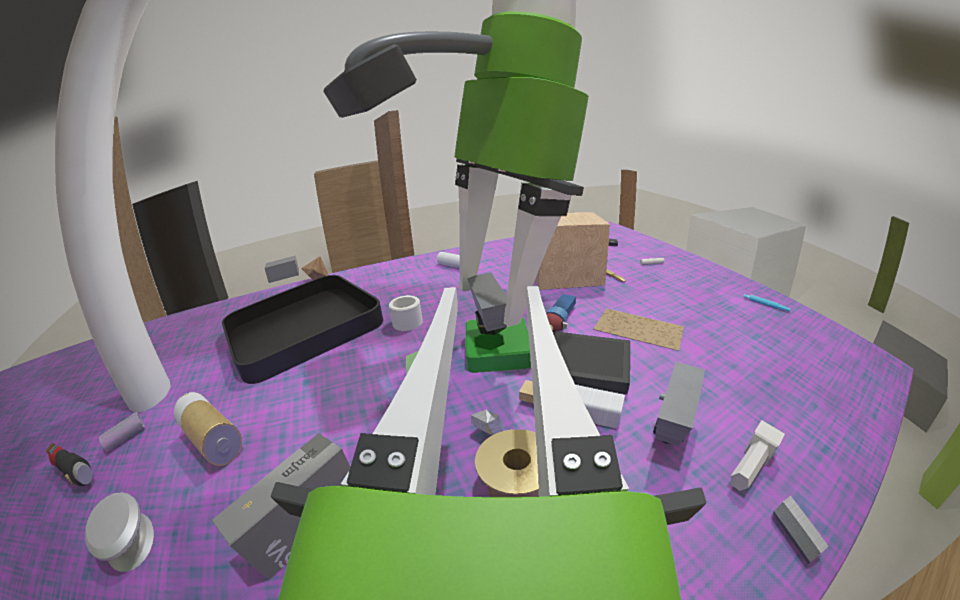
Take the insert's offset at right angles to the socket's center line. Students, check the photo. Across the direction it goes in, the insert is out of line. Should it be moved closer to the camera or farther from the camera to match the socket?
Closer
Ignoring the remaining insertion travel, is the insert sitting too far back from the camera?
Yes.
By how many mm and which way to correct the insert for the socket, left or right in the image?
3 mm left
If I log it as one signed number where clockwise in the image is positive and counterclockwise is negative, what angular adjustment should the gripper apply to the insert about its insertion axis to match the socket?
10°
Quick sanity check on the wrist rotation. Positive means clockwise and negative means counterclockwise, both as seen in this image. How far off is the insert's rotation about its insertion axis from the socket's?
-10°
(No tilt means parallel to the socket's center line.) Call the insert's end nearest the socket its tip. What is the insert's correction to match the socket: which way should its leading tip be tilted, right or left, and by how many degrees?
Left, 4 degrees
